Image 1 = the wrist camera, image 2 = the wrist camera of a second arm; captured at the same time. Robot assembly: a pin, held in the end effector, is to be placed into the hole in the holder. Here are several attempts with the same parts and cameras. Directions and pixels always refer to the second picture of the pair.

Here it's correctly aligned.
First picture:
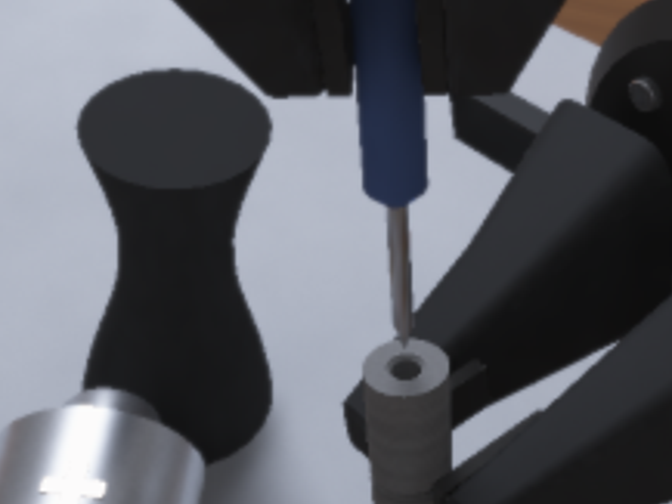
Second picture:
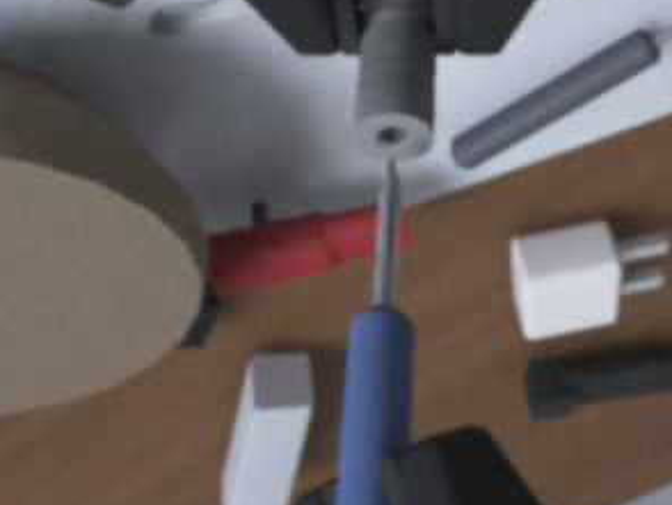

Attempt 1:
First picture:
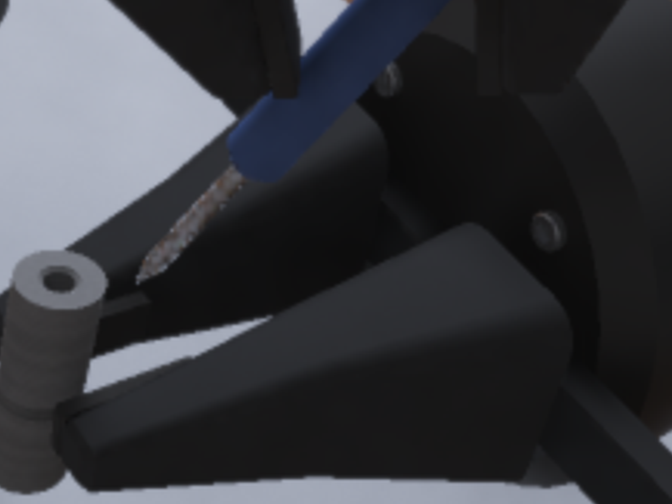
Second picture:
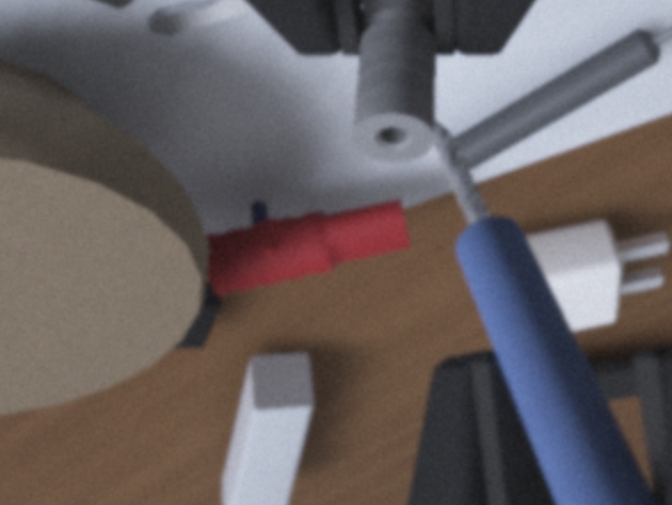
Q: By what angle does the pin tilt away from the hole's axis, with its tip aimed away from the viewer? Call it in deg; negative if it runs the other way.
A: 19
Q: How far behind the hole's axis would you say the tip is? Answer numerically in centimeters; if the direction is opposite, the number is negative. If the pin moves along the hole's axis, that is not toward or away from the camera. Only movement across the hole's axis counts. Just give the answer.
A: -0.62

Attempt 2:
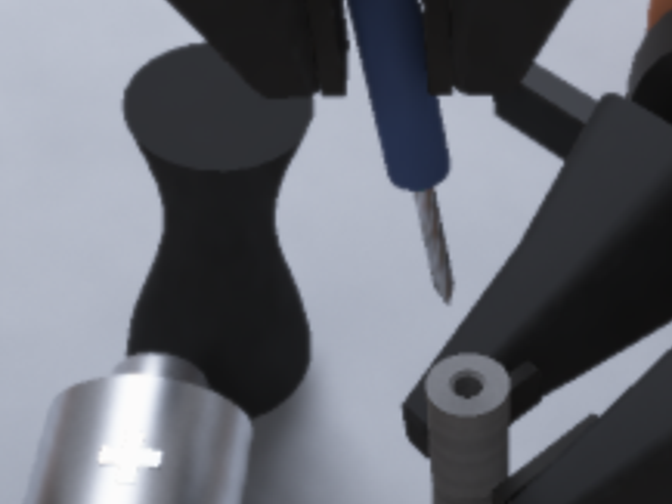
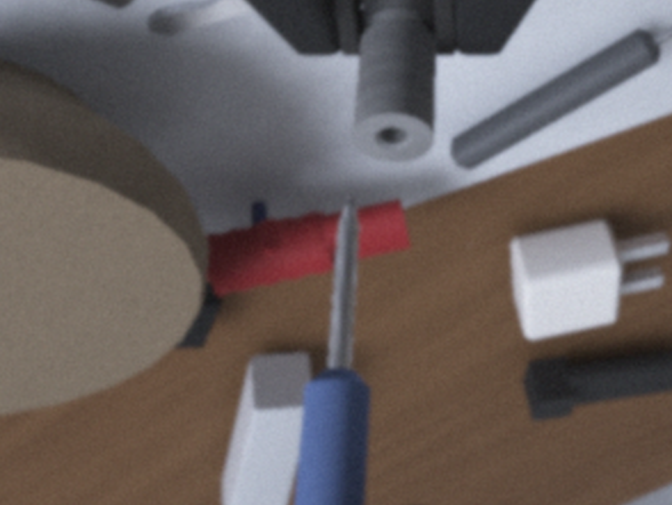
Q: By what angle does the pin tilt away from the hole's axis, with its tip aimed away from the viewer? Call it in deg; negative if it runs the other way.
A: -8
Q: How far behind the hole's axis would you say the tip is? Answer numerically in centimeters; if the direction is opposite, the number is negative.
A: -0.05

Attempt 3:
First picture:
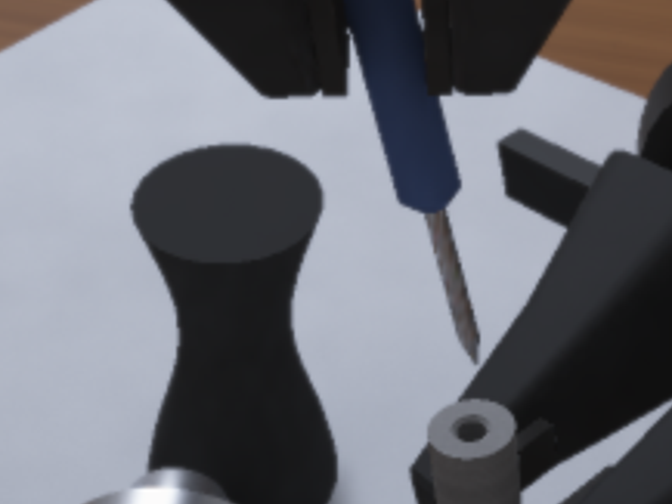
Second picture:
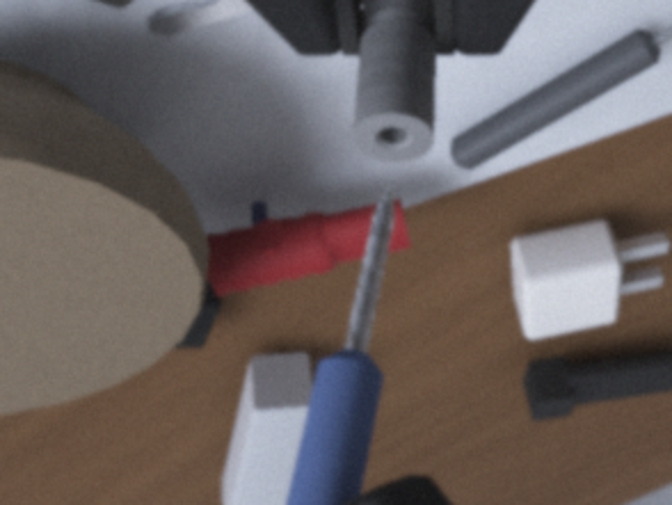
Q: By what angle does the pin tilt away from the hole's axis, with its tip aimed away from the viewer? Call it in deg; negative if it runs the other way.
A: -4
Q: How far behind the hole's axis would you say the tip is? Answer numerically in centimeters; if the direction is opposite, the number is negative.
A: -0.15

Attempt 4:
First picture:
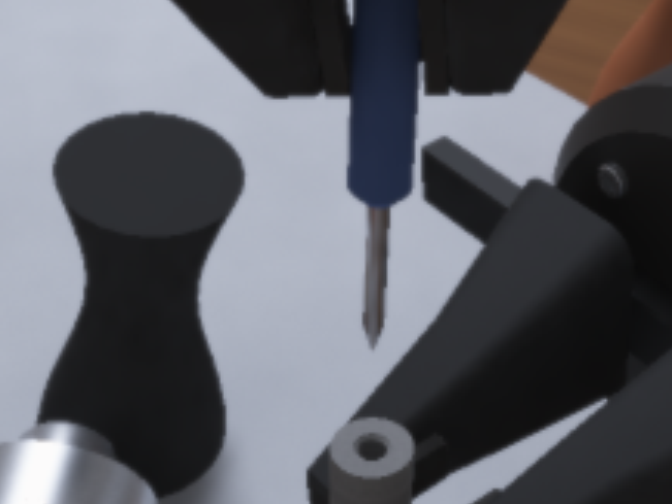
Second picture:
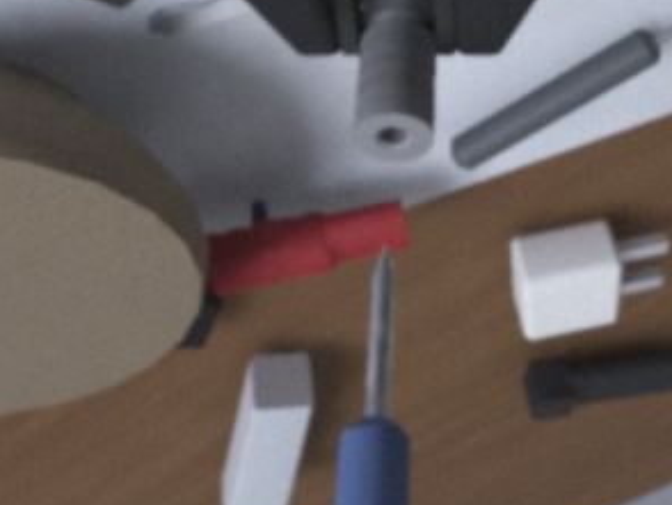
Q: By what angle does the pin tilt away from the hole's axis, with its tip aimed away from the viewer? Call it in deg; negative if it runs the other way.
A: 1
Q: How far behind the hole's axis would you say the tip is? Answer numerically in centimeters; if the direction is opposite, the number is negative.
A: 0.02
